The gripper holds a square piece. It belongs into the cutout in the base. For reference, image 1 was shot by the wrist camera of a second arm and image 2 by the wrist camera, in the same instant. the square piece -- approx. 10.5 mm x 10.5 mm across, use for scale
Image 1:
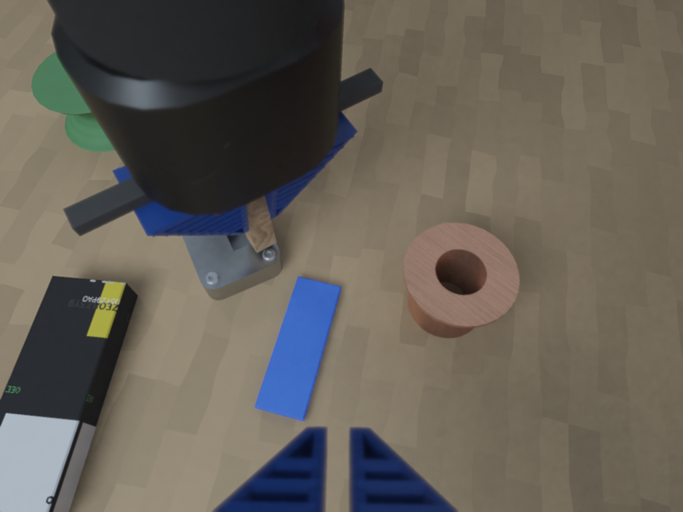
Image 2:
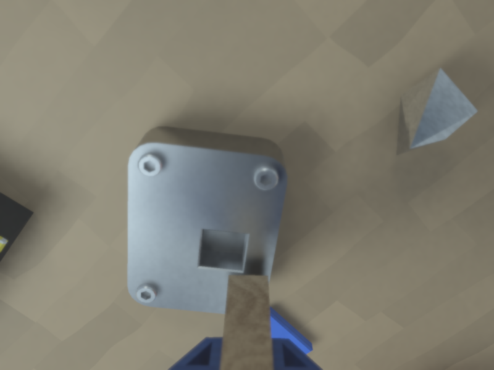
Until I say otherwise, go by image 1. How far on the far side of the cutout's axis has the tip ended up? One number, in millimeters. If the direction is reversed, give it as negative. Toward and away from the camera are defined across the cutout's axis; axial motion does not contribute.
-8.1

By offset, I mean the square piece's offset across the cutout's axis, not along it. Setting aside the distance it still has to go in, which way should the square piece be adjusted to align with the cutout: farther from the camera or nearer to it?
Farther

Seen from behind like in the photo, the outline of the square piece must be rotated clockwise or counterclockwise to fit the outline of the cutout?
clockwise

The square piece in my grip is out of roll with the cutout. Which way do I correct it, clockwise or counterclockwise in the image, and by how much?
Clockwise, by 6°.

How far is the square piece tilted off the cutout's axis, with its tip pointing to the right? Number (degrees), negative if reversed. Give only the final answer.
1

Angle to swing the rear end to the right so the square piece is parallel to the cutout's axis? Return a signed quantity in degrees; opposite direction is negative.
1

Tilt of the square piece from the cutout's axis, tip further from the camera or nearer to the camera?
nearer

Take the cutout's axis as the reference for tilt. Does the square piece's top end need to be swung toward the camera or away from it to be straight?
The top end needs to be swung toward the camera.
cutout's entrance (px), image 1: (240, 235)
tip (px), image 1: (261, 239)
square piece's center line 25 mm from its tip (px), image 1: (252, 209)
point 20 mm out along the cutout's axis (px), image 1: (232, 213)
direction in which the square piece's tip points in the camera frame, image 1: [0.02, 0.49, 0.87]
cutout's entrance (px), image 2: (222, 251)
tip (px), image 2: (248, 291)
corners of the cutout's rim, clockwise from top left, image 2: (202, 230), (247, 234), (242, 271), (198, 267)
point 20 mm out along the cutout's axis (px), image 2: (217, 301)
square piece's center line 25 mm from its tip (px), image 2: (246, 364)
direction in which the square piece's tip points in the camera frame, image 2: [0.01, -0.40, 0.92]
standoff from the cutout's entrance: 4.3 mm
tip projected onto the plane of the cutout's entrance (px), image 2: (248, 281)
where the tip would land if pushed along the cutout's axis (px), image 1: (262, 244)
